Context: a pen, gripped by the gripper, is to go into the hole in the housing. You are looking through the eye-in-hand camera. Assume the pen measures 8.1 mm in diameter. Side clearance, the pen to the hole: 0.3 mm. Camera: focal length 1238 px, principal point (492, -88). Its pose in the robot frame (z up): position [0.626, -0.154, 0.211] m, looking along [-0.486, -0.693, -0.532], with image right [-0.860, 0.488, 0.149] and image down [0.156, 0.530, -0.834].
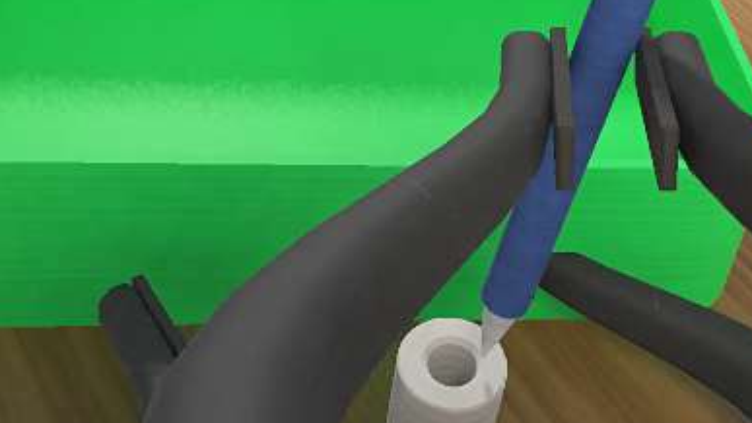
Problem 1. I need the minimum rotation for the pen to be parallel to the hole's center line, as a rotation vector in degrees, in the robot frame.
[3, 5, 0]

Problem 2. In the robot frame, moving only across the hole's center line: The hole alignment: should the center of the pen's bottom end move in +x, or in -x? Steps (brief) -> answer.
Move right ≈ -4.7 mm, along [-0.78, 0.63, 0.00]
Move away from the camera ≈ -0.7 mm, along [-0.63, -0.78, 0.00]
x: -4.7 × -0.78 + -0.7 × -0.63 = 4.1 mm
So: +x

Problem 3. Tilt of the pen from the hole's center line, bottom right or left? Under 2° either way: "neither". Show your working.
Bottom at (482, 355)
50 mm back along its center line: (567, 139)
If it were straight, that would be at (532, 134)
The difference has a component of 35.7 px right
At about 6.89 px/mm, that's 35.7 / 6.89 = 5.2 mm
Its top leans asin(5.2 / 50) = 6° that way, so its bottom points left
So: Left

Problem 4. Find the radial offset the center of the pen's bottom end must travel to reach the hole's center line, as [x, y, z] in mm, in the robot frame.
[4.1, -2.4, 0.0]

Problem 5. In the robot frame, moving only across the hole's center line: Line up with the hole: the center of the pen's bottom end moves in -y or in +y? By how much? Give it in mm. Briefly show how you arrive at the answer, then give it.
Move right ≈ -4.7 mm, along [-0.78, 0.63, 0.00]
Move away from the camera ≈ -0.7 mm, along [-0.63, -0.78, 0.00]
y: -4.7 × 0.63 + -0.7 × -0.78 = -2.4 mm
So: -y, 2.4 mm

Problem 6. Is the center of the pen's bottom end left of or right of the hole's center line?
Right

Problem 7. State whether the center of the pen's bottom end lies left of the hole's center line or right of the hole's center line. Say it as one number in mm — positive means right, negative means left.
4.7

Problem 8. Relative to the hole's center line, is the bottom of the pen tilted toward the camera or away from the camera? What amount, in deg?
Toward, 1°

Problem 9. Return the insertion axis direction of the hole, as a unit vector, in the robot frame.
[0.00, 0.00, -1.00]
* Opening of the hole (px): (452, 361)
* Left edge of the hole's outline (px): (427, 355)
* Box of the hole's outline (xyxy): [427, 340, 478, 383]
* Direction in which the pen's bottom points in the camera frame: [-0.25, 0.82, 0.52]
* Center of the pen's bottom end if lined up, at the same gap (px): (454, 353)
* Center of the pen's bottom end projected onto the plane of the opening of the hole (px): (480, 364)
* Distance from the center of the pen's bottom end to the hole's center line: 4.7 mm
